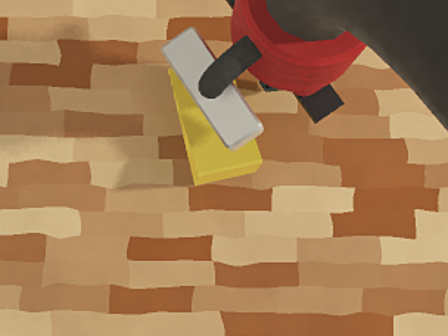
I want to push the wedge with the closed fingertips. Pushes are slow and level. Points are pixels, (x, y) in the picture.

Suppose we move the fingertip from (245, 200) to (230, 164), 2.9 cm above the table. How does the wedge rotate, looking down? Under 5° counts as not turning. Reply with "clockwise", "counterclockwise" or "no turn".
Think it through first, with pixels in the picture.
In the picture, it goes mostly up.
The center of mass is at (216, 133).
The push's line passes through the center of mass.
Pushing up, through the center of mass, slides it with almost no turn.
Answer: no turn
